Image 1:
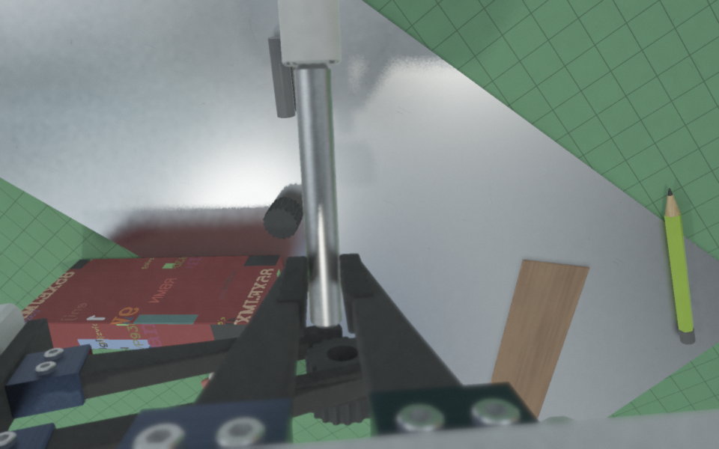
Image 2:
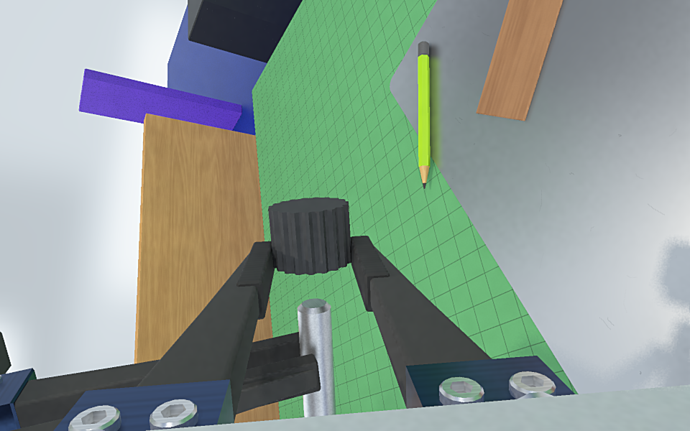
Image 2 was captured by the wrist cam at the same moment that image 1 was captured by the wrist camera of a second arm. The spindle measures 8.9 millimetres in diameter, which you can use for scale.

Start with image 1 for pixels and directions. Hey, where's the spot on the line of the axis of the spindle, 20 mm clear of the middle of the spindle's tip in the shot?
(330, 388)

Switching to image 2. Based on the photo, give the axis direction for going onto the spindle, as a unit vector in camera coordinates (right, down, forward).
[0.04, 0.98, 0.21]

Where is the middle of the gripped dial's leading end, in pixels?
(312, 262)

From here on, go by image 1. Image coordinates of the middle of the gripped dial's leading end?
(342, 353)

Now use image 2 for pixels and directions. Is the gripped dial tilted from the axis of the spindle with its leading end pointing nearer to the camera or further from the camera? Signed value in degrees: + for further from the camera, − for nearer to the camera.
0

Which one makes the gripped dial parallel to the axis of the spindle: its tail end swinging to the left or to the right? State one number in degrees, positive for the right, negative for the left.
1

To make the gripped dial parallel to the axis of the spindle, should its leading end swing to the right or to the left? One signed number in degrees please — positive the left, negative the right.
1

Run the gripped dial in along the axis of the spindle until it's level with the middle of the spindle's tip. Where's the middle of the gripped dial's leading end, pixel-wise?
(314, 297)

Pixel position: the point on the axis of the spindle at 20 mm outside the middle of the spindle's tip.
(309, 229)

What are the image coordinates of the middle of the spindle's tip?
(313, 303)

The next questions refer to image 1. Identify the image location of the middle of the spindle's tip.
(326, 323)

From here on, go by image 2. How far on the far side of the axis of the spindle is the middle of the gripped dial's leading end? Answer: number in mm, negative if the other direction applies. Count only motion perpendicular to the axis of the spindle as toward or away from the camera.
4.0

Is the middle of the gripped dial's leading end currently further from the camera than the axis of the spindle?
Yes

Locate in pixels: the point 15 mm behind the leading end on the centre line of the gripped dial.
(308, 207)

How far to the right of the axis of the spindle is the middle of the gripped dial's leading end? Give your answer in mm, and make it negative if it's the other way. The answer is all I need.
0.3

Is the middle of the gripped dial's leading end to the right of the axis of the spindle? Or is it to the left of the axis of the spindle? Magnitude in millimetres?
Right, 0.3 mm

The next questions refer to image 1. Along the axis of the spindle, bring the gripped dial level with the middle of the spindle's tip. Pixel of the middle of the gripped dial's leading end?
(340, 320)
